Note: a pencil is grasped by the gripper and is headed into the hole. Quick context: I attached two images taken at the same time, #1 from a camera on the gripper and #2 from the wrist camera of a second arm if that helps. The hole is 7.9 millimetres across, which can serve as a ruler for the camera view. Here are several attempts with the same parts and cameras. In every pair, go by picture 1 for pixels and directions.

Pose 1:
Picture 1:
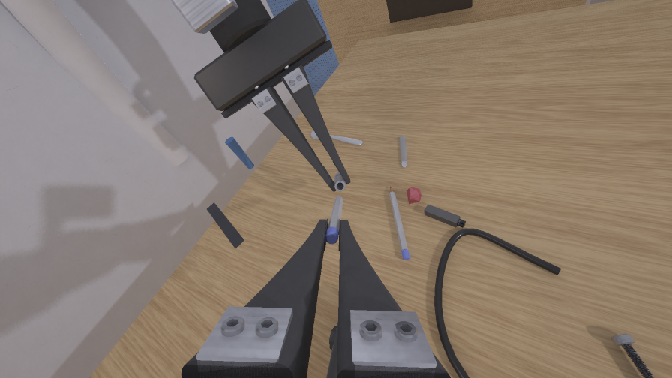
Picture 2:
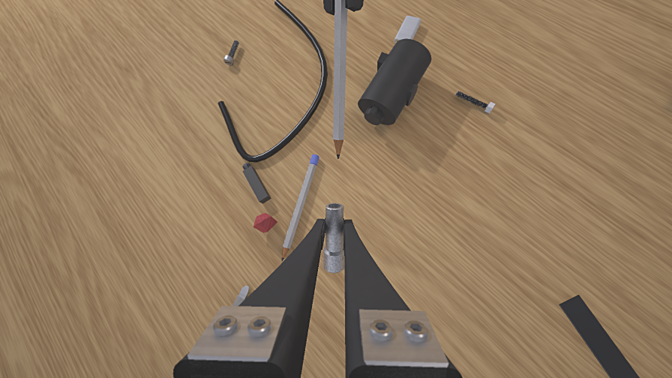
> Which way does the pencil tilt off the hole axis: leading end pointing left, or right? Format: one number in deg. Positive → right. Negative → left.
2
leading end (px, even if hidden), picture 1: (339, 196)
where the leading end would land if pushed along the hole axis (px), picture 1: (340, 189)

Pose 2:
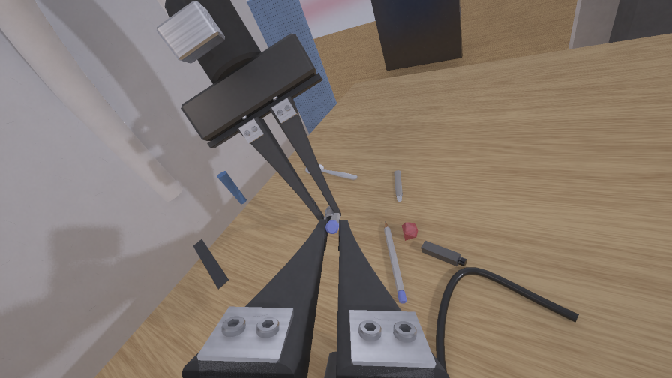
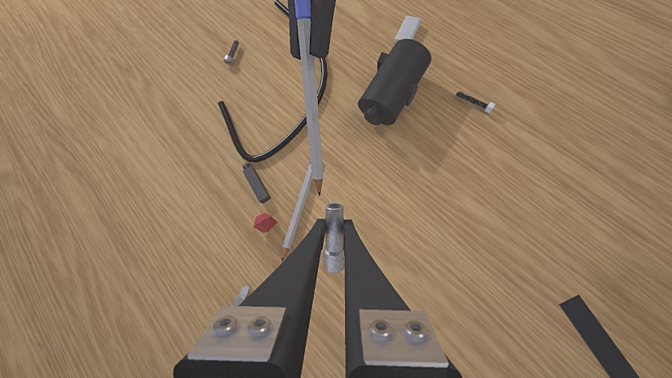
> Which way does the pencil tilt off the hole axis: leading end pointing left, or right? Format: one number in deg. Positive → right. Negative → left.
0
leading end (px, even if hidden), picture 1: (337, 215)
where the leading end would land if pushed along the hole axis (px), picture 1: (337, 214)
